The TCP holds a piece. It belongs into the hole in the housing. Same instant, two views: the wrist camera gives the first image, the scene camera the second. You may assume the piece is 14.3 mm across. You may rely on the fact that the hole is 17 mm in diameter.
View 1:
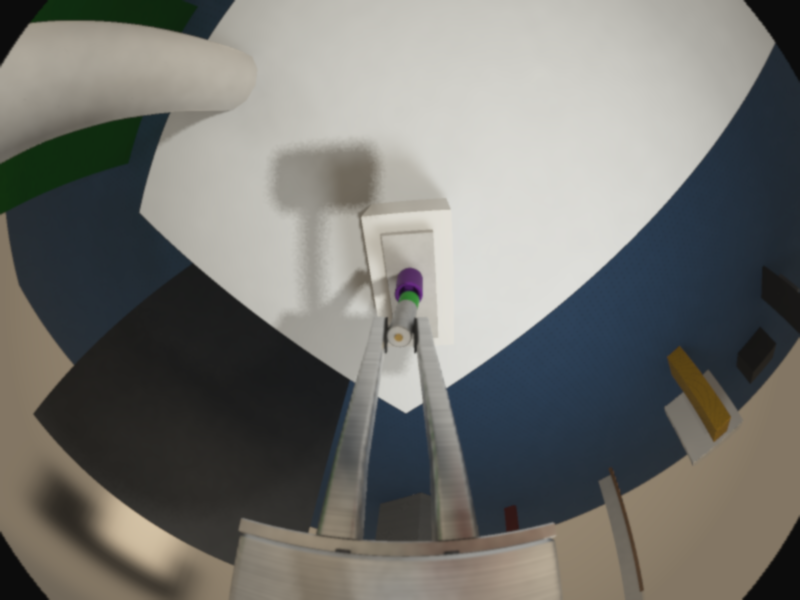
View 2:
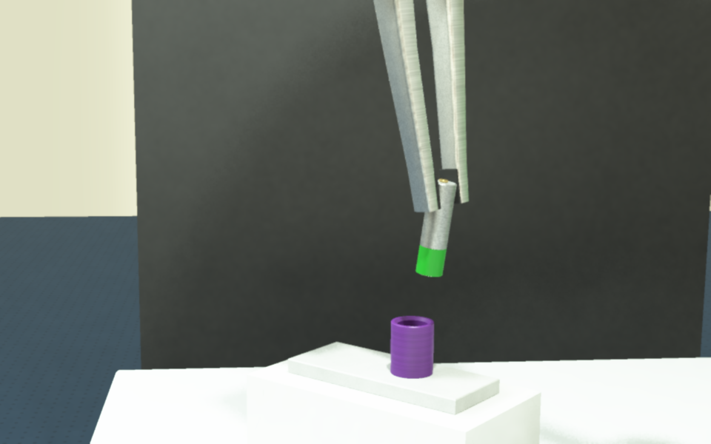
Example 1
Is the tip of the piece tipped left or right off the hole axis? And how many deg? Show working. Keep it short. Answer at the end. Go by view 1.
Tip at x=409, y=300
50 mm back along its center line: x=398, y=337
If it were straight, that would be at x=405, y=345
The difference has a component of 7.0 px left
At about 1.77 px/mm, that's 7.0 / 1.77 = 4.0 mm
Its tail end leans asin(4.0 / 50) = 5° that way, so its tip points right
Final answer: right, 5 degrees
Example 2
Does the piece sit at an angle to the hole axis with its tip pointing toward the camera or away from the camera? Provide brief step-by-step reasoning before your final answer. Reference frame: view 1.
If it were straight, the piece would be seen about 31° from end-on
It's seen about 25° from end-on
Its tail end leans 31 - 25 = 6° toward the camera, so its tip points away from the camera
Final answer: away
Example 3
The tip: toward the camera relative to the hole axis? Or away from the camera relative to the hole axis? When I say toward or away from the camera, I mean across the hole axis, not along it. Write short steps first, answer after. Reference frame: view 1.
View 1: tip at x=409, y=300, hole at x=408, y=295
View 2: tip at x=428, y=273, hole at x=412, y=321
Let g be the gap along the axis, d the offset away from view 1's camera, and s the offset to the right in view 1
s ≈ 1.1 mm
In view 1 it looks 3.7 mm out along the axis: 0.5 g + 0.87 d = 3.7
In view 2 it looks 25.7 mm out along the axis: 0.97 g + 0.18 d - 0.19 s = 25.7
Solving: g = 29.0 mm, d = -12.4 mm
Final answer: toward
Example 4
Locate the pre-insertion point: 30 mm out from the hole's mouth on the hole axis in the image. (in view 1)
x=406, y=315
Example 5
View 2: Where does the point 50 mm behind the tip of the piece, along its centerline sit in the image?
x=443, y=182
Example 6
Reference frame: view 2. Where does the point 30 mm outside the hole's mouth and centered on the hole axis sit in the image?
x=413, y=267
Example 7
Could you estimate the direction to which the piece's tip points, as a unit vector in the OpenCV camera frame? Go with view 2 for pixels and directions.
[-0.14, 0.97, 0.20]
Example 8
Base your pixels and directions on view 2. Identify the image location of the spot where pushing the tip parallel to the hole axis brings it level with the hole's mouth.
x=427, y=326
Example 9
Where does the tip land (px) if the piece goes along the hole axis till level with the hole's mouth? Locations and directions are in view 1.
x=411, y=281
